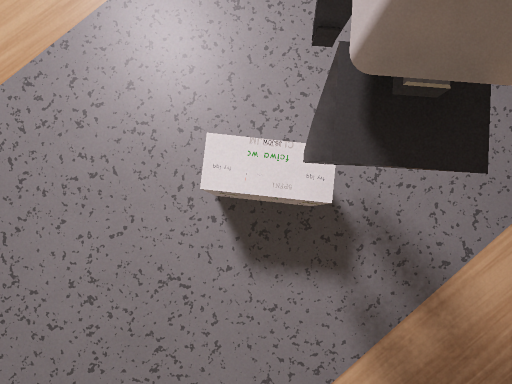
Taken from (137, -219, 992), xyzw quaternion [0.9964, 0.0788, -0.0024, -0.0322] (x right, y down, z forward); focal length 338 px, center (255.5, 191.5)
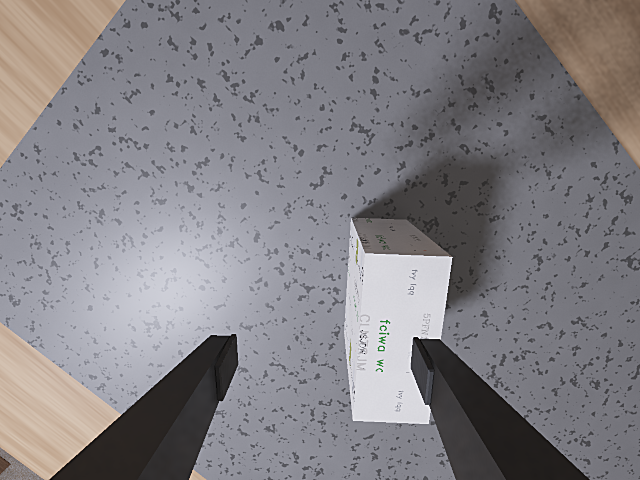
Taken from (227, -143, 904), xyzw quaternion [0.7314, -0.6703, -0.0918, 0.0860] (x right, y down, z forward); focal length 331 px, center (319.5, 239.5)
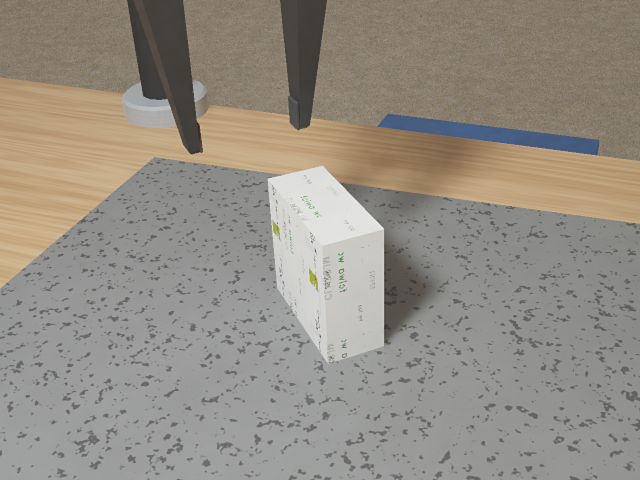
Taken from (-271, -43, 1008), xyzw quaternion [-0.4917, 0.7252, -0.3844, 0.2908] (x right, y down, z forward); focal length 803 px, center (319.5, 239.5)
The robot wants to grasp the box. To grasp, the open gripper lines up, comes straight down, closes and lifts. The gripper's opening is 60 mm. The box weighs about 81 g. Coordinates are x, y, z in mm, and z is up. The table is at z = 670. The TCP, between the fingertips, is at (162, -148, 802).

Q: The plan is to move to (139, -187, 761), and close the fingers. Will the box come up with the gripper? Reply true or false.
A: false

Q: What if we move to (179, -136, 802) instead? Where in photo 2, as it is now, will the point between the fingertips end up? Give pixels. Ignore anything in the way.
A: (292, 302)

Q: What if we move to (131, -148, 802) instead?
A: (316, 424)
